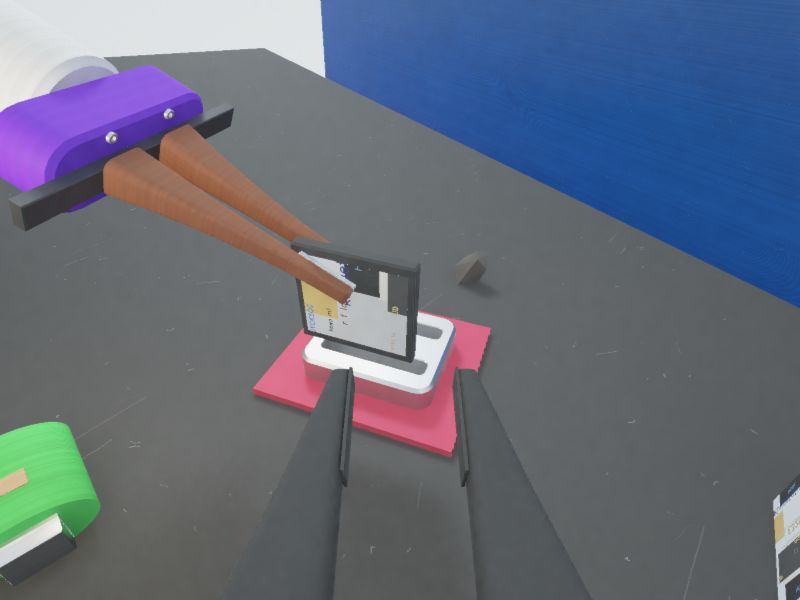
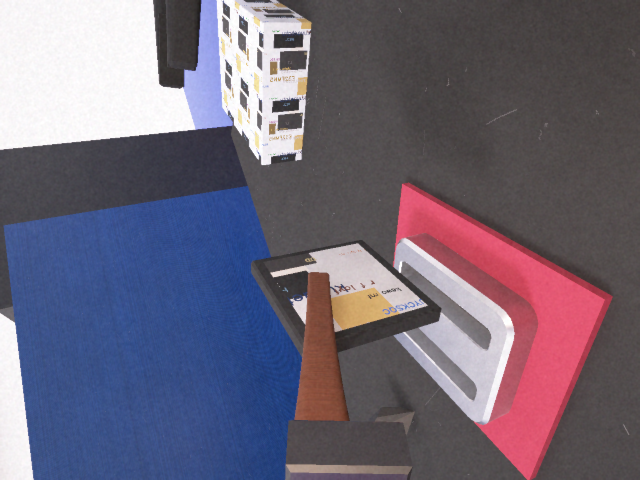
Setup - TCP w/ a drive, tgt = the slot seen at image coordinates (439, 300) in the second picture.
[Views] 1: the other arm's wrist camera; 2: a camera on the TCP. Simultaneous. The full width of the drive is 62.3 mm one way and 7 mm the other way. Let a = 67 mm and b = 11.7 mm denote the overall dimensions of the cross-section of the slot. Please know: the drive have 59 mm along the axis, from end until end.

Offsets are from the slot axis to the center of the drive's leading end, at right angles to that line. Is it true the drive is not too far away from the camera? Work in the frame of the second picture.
Yes

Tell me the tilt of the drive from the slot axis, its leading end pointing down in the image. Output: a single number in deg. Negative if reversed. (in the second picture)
2

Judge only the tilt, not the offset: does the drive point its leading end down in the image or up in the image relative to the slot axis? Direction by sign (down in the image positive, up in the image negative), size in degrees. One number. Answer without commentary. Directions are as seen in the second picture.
2

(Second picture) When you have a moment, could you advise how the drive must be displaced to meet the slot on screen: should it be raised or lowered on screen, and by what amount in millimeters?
Lowered, 17.3 mm

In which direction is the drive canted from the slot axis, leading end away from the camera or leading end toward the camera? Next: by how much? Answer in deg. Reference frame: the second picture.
Away, 1°

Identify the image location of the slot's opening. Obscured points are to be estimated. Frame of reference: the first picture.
(373, 354)

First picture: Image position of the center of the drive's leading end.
(358, 345)

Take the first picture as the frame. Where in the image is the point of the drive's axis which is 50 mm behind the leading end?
(354, 268)

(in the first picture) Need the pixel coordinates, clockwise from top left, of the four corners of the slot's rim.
(328, 334), (428, 362), (422, 375), (319, 346)

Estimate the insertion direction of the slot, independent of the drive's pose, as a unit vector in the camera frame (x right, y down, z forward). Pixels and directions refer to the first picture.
[-0.03, 0.80, 0.60]

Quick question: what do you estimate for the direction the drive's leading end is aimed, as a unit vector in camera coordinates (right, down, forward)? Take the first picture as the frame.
[-0.02, 0.78, 0.63]

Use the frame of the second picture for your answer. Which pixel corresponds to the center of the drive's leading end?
(397, 275)

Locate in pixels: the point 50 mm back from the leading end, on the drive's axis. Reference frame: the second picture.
(295, 299)

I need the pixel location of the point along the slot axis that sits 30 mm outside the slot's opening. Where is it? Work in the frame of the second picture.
(389, 317)

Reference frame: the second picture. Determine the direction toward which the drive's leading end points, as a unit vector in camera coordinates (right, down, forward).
[0.90, -0.17, 0.40]

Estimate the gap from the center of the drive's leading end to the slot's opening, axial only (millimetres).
27.3 mm

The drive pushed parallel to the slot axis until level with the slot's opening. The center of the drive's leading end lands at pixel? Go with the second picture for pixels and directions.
(444, 261)

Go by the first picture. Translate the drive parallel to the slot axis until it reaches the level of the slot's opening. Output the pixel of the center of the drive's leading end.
(359, 380)
